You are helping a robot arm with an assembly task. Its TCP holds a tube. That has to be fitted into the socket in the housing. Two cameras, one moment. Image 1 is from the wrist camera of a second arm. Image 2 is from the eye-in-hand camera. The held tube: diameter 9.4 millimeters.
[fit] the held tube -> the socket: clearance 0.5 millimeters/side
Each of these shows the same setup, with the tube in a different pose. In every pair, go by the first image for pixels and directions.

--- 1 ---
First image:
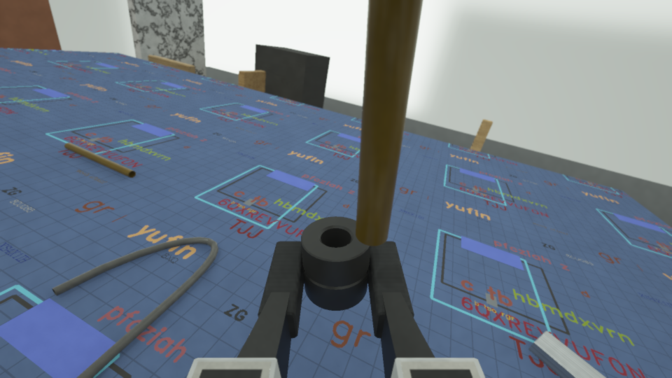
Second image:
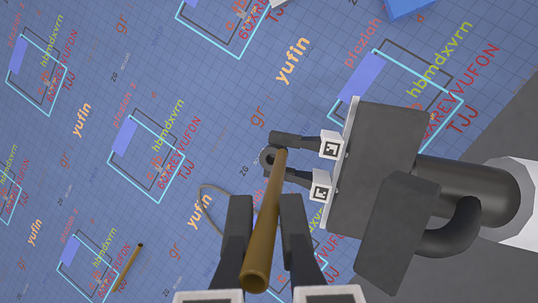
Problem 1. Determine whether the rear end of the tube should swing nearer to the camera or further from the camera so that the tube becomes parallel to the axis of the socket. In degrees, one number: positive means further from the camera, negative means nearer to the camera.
7
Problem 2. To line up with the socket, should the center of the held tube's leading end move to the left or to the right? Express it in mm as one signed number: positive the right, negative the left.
-11.1
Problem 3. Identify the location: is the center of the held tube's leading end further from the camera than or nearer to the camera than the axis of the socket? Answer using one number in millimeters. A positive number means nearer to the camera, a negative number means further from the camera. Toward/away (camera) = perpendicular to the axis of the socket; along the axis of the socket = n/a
8.8
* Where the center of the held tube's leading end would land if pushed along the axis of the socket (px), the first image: (369, 255)
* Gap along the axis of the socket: 8.4 mm

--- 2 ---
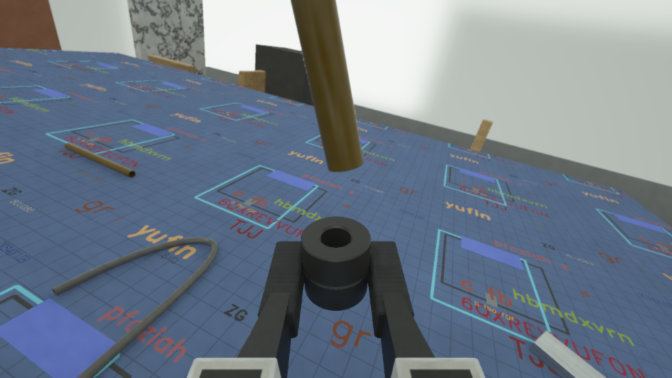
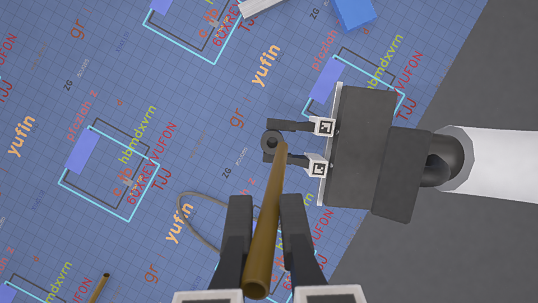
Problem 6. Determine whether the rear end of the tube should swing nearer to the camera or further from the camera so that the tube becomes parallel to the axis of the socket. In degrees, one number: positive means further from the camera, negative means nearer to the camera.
-6
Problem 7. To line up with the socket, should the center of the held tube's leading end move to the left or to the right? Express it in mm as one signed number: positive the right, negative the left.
-2.7
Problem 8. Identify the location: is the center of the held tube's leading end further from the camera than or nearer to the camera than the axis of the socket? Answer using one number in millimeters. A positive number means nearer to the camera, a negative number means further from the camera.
8.0
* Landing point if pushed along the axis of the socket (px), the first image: (344, 252)
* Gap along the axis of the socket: 29.5 mm

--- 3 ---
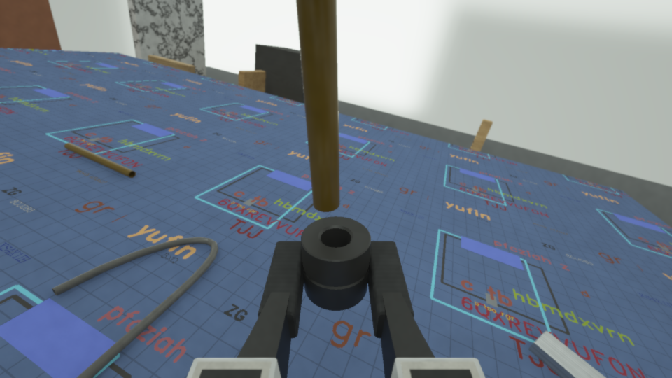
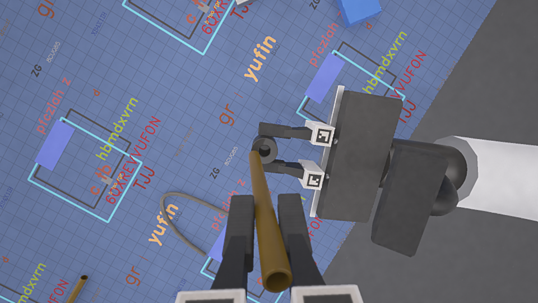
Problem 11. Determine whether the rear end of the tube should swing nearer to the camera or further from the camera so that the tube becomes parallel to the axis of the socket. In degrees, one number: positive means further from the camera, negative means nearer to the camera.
6
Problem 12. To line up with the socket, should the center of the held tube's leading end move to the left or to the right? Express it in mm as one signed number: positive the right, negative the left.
3.1
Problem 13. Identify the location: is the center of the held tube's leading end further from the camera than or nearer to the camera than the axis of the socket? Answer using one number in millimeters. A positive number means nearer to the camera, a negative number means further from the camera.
-8.7
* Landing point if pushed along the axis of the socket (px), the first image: (326, 220)
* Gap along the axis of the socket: 7.4 mm
